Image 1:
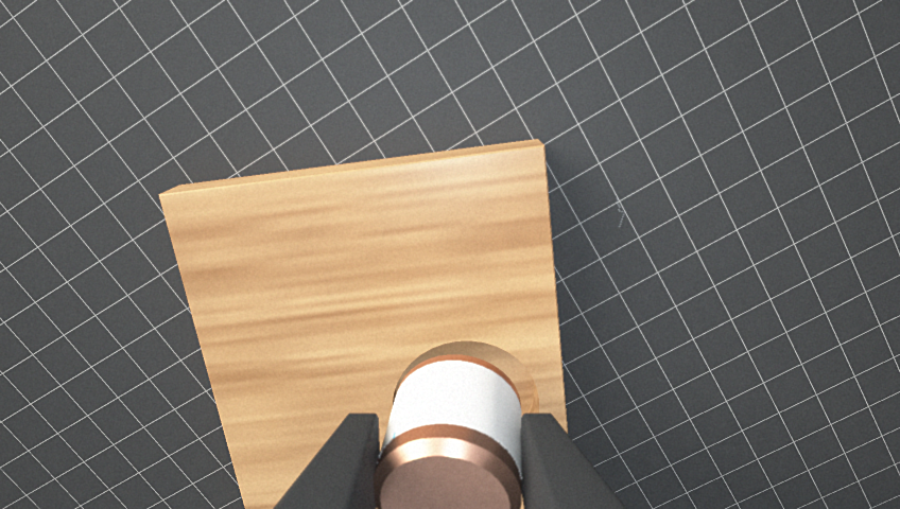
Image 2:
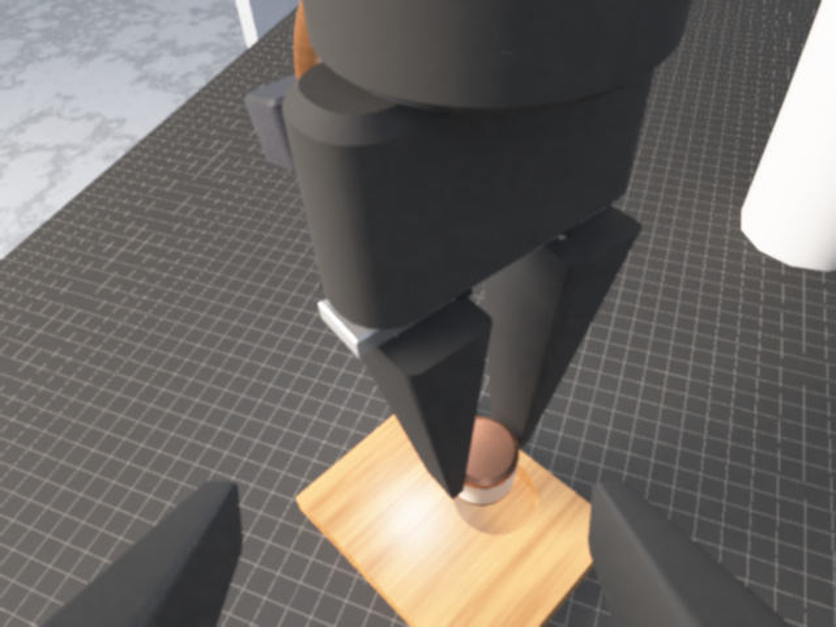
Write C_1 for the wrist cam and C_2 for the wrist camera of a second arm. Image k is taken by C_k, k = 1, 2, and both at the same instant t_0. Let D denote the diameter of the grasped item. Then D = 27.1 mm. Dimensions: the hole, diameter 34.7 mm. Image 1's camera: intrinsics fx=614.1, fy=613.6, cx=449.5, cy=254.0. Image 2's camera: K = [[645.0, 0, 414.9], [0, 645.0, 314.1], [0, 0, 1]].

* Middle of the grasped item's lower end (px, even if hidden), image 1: [459, 400]
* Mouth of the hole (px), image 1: [465, 407]
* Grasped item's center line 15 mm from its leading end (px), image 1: [452, 449]
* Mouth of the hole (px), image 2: [494, 494]
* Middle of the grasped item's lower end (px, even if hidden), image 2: [480, 474]
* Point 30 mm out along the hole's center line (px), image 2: [497, 457]
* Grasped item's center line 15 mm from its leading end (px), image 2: [481, 461]
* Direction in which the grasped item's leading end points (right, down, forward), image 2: [0.06, 0.54, 0.84]
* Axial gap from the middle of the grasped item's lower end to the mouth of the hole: 8.9 mm
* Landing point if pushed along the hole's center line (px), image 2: [480, 484]
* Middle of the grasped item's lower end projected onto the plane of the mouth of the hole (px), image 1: [458, 380]
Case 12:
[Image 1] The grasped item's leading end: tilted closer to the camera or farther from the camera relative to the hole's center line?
Closer
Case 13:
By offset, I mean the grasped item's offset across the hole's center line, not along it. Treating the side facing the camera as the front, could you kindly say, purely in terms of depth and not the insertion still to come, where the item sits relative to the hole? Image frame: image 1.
In front of it
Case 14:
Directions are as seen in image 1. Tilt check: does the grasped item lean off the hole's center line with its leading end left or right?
Right
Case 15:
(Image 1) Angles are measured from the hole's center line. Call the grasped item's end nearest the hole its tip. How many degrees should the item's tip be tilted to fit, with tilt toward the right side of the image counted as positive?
-6.2°
